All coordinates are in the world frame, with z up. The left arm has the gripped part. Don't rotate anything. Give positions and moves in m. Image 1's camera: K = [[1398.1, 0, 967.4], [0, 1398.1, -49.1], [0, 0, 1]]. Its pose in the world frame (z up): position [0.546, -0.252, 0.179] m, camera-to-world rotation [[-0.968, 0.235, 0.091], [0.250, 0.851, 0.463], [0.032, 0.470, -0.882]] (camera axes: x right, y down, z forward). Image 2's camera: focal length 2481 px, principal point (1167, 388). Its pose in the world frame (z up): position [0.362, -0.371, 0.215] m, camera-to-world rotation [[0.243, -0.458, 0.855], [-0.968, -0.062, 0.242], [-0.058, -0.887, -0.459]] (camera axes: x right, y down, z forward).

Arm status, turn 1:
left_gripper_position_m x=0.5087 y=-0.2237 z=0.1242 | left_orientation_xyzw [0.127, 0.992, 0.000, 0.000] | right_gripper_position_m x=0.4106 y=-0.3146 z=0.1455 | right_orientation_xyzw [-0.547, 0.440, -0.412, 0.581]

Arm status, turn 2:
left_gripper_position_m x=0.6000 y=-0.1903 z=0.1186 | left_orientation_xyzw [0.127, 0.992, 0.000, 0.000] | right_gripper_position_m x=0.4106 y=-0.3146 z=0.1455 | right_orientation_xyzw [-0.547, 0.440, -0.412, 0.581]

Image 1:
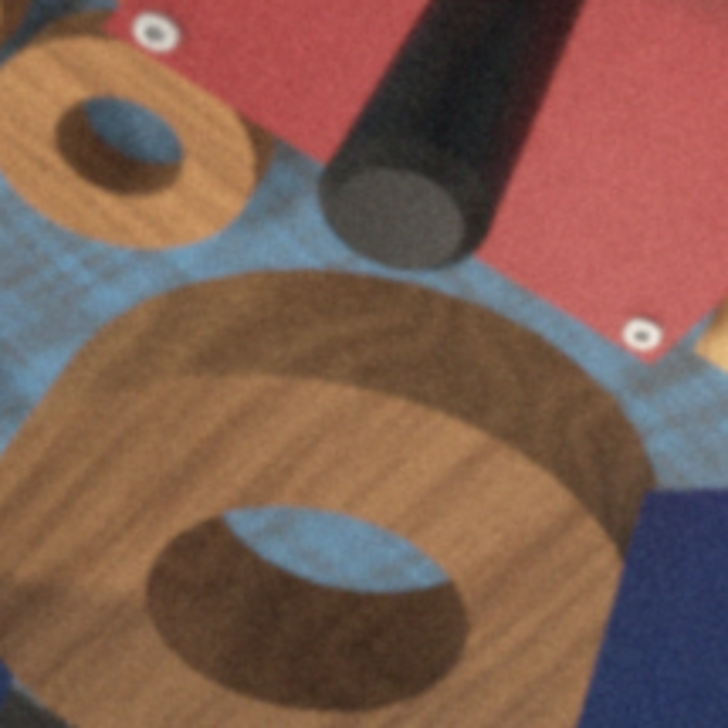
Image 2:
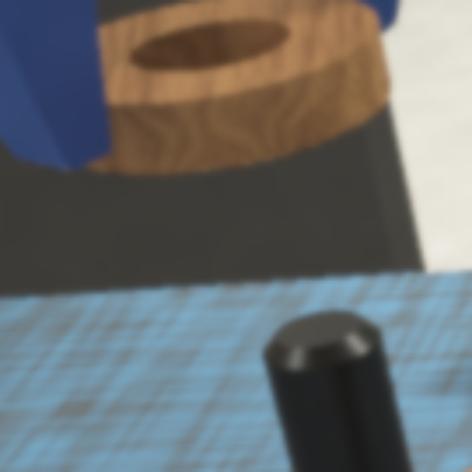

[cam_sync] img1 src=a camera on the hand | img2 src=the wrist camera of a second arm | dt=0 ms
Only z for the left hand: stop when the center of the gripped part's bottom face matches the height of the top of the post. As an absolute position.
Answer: x=0.6000 y=-0.1903 z=0.0854
